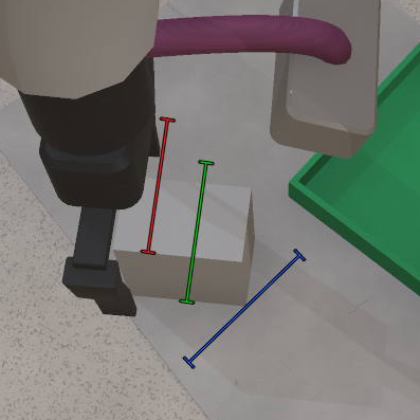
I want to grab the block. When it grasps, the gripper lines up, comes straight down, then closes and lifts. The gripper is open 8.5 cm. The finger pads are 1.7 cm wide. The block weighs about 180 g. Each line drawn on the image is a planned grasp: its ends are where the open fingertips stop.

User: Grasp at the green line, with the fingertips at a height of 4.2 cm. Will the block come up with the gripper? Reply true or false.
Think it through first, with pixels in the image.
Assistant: Open fingertips: [186, 301] and [206, 162]
Way in: clear.
The fingers overlap it by 2.7 cm from their tips.
Width at the pads: 4.3 cm
Once gripped, the pads press on it head-on.
Weight: about 180 g
Center of mass: [188, 243], 0.5 cm horizontally from the middle of where it's gripped
The pads can hold that.
Answer: true
